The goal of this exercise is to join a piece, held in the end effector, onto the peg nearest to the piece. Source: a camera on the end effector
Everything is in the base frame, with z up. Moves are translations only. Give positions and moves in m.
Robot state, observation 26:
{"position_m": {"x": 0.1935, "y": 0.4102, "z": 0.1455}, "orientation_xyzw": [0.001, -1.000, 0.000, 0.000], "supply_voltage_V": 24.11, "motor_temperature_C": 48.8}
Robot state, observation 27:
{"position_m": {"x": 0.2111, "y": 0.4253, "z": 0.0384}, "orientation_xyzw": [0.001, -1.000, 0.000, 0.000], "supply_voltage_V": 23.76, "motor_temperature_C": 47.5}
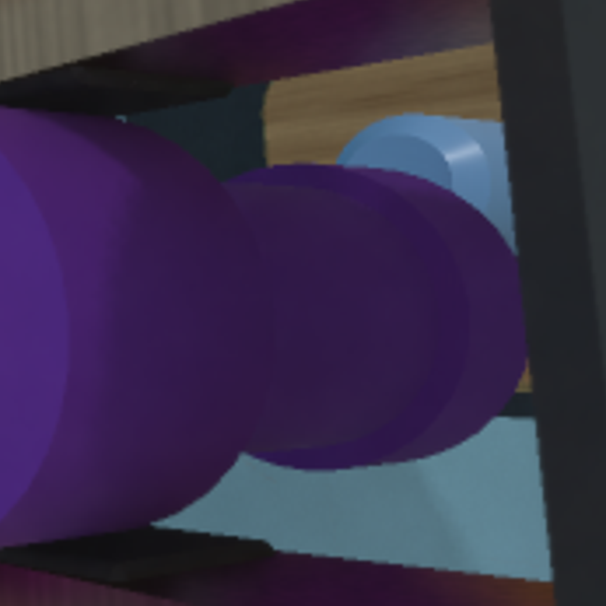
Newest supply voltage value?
23.76 V
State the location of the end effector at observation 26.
{"x": 0.1935, "y": 0.4102, "z": 0.1455}
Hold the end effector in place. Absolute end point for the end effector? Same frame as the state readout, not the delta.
{"x": 0.2111, "y": 0.4253, "z": 0.0384}
